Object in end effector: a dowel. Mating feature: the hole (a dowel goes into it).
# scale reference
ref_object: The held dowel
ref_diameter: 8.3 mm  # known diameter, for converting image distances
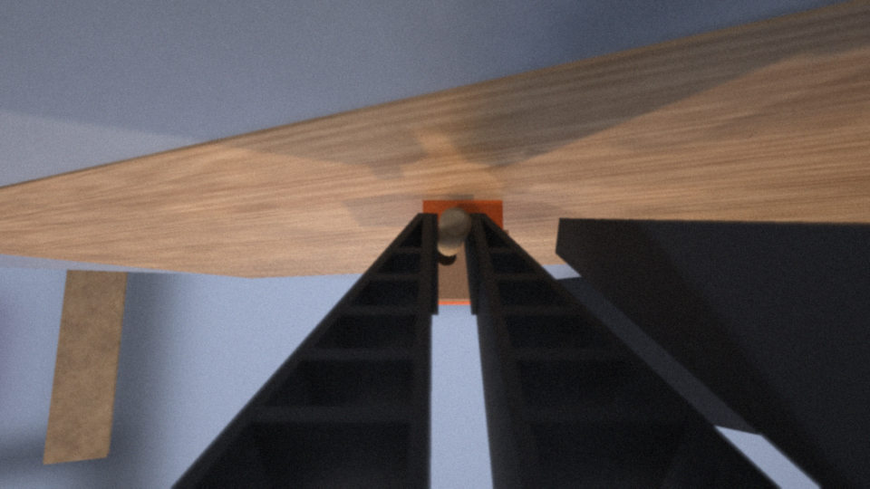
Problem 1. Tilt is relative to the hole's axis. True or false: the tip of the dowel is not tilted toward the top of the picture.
False

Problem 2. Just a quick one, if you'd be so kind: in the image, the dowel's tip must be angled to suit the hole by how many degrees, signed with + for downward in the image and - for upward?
+2°

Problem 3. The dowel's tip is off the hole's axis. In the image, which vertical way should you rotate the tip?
Down
